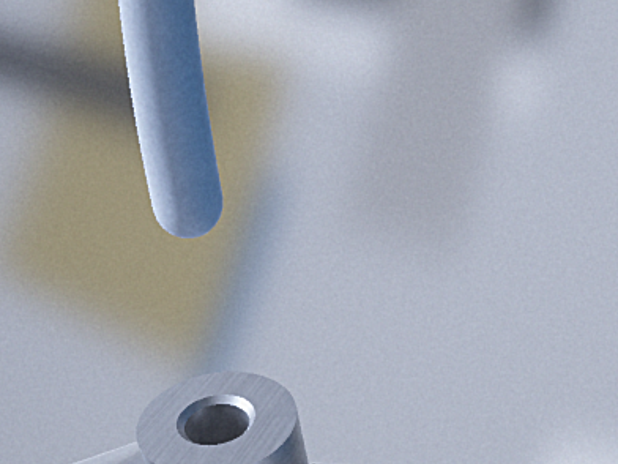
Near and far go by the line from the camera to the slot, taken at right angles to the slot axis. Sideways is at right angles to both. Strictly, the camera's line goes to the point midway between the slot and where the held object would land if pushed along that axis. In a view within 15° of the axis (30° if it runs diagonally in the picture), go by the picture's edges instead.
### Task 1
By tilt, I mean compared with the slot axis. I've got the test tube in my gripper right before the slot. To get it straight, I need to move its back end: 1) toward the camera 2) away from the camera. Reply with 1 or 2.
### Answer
1
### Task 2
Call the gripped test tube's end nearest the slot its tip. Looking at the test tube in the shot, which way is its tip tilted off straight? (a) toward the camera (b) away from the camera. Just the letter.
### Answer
a
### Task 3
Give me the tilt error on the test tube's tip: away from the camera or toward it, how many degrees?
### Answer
Toward the camera, 2.8°
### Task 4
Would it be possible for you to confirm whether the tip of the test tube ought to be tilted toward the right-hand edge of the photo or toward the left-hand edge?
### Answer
It ought to be tilted toward the left-hand edge.
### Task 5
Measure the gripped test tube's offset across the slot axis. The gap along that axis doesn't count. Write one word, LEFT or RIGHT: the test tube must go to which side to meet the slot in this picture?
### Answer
LEFT
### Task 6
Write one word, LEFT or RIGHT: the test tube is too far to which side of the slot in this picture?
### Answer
RIGHT
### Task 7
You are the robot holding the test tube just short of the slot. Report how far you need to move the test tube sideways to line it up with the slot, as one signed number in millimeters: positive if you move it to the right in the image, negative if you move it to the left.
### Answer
-2.6 mm
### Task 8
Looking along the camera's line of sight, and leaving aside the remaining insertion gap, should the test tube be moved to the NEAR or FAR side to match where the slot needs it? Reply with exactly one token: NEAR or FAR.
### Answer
NEAR
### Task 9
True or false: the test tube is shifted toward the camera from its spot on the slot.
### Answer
False
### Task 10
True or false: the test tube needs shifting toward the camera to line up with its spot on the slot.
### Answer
True
